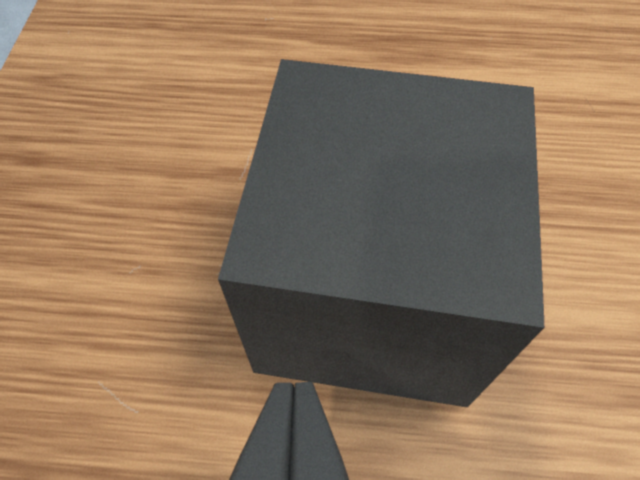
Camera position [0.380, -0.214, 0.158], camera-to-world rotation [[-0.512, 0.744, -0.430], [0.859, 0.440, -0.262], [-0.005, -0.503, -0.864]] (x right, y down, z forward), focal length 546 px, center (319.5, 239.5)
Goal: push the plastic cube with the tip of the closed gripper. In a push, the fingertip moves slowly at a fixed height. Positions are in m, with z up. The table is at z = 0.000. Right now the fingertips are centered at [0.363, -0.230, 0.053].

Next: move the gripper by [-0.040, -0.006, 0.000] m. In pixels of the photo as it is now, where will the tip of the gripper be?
[370, 241]

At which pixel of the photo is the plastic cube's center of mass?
[379, 243]

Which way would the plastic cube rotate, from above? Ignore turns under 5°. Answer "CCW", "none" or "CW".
none

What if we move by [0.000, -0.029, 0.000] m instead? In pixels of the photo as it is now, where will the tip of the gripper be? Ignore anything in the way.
[172, 336]

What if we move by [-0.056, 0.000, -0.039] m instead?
[403, 274]

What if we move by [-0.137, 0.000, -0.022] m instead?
[518, 64]

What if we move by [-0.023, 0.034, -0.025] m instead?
[479, 425]

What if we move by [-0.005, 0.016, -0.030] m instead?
[373, 459]

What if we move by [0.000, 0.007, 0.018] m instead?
[328, 409]

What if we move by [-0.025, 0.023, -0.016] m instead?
[448, 383]
